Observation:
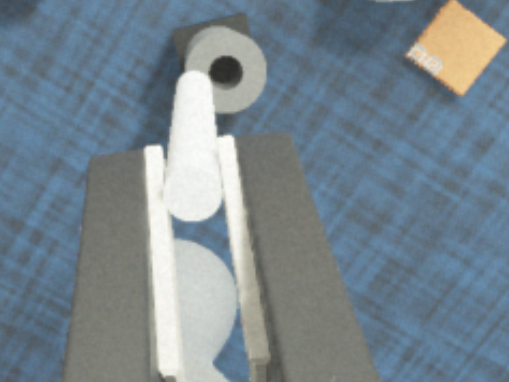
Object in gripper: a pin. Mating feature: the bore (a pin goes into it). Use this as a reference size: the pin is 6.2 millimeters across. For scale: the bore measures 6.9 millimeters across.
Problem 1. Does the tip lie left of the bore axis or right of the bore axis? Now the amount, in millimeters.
Left, 6.7 mm
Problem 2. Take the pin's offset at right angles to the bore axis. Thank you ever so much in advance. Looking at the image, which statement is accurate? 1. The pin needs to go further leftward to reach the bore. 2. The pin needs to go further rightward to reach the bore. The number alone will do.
2
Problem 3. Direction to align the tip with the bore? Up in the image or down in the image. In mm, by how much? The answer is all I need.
Up, 1.2 mm
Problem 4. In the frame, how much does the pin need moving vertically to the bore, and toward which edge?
1.2 mm, toward the top edge
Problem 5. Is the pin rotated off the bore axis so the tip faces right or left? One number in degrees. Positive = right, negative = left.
1
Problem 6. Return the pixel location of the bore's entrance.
(225, 72)
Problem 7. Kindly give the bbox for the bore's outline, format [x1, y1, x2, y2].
[208, 55, 243, 90]
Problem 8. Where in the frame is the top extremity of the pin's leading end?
(194, 71)
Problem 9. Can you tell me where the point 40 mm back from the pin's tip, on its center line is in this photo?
(192, 164)
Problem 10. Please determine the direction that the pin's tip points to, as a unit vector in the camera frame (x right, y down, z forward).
[0.02, -0.33, 0.94]
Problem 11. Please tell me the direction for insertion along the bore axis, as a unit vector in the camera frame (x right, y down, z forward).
[0.00, -0.23, 0.97]
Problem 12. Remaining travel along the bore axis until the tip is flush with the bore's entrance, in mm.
Hard to tell when looking along the axis: probably 10 to 24 mm. A side view would help.
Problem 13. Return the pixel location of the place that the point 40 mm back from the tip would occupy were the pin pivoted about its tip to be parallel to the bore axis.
(199, 131)
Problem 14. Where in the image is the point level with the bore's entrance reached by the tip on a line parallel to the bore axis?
(192, 78)
